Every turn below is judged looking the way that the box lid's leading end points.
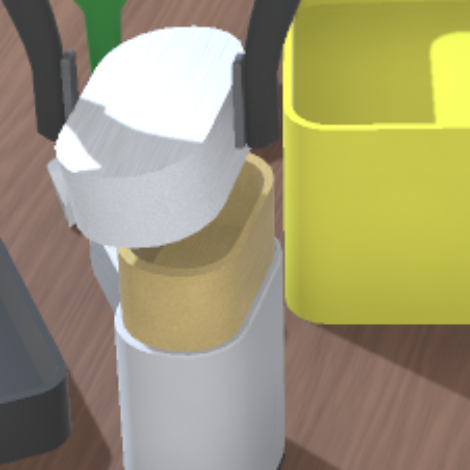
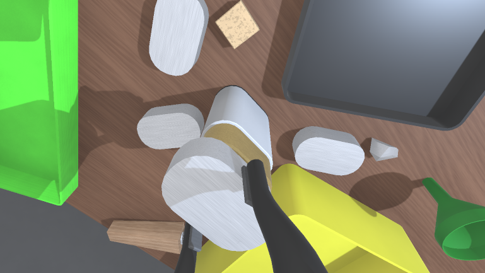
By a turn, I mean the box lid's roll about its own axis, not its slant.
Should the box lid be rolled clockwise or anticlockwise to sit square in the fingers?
Anticlockwise
